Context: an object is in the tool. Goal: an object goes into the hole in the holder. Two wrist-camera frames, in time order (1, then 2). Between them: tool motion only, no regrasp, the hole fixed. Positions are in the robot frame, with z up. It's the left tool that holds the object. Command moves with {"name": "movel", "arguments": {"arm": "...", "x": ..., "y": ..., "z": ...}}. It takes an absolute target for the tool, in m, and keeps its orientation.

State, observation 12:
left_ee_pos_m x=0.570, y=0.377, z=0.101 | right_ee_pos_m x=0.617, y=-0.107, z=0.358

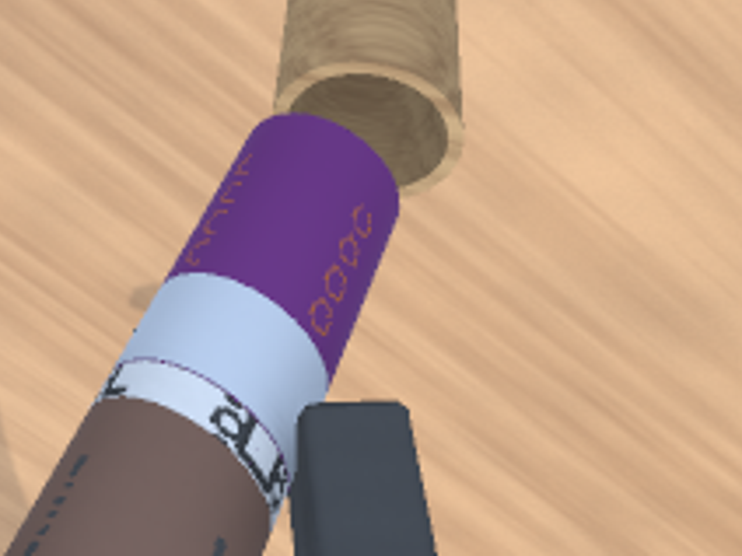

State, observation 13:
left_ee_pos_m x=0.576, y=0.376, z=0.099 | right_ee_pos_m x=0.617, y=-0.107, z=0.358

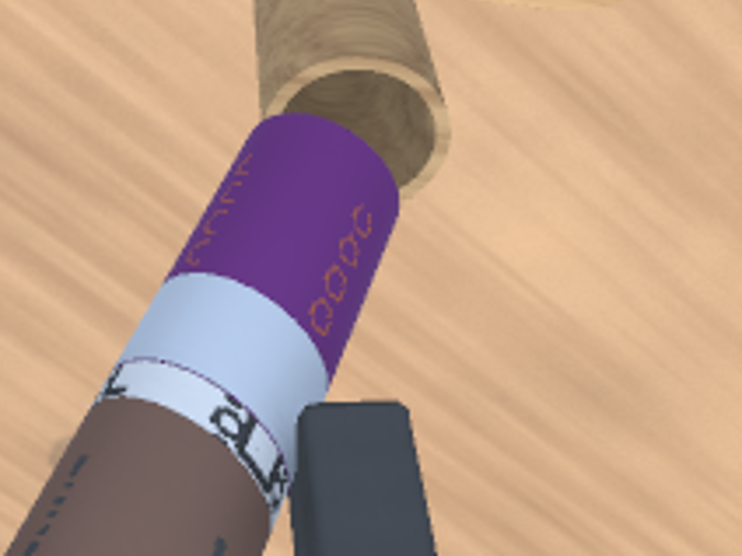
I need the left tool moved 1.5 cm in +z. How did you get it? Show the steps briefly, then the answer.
Now at x=0.576, y=0.376, z=0.099
Move by x=0.000, y=0.000, z=0.015
x: 0.576 + 0.000 = 0.576
y: 0.376 + 0.000 = 0.376
z: 0.099 + 0.015 = 0.114
Final answer: {"name": "movel", "arguments": {"arm": "left", "x": 0.576, "y": 0.376, "z": 0.114}}
